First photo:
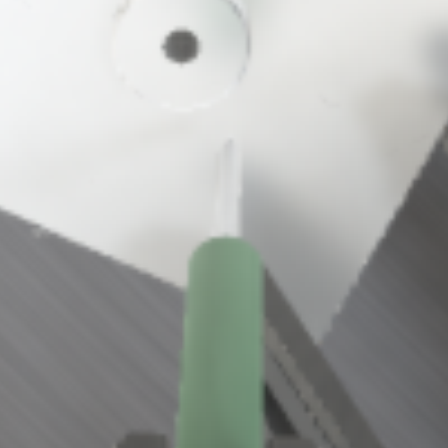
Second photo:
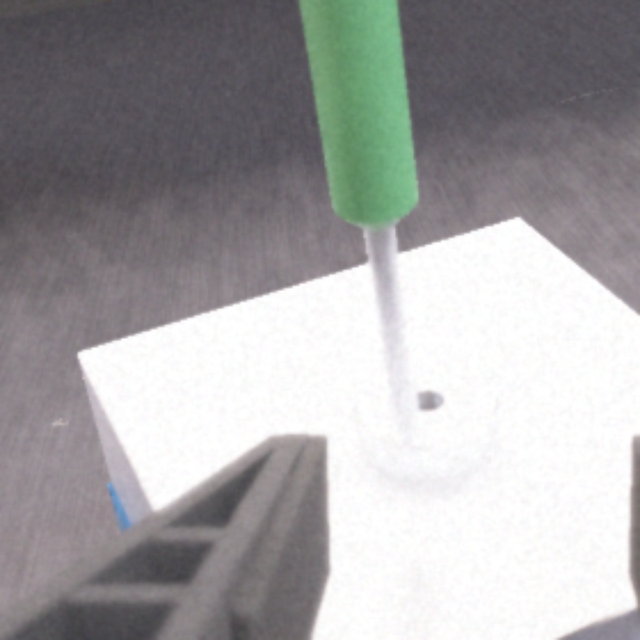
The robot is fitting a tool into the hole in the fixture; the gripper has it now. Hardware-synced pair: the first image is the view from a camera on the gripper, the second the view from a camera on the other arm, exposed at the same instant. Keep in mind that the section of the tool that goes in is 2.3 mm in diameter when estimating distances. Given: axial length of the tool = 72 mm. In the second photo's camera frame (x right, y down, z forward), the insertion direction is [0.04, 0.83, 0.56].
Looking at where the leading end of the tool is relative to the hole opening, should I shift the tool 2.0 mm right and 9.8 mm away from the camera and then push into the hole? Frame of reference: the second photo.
Yes. It's already straight, so go ahead.
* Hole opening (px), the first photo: [180, 46]
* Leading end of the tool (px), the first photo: [230, 139]
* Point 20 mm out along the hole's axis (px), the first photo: [172, 128]
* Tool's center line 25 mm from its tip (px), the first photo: [225, 268]
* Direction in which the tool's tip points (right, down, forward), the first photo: [-0.02, -0.35, 0.94]
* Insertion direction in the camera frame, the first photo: [-0.03, -0.31, 0.95]
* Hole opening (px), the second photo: [426, 400]
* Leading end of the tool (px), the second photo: [409, 448]
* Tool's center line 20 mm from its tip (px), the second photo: [382, 255]
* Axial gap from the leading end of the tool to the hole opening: 2.5 mm
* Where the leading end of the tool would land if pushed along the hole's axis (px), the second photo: [411, 470]
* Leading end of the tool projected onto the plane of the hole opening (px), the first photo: [230, 128]
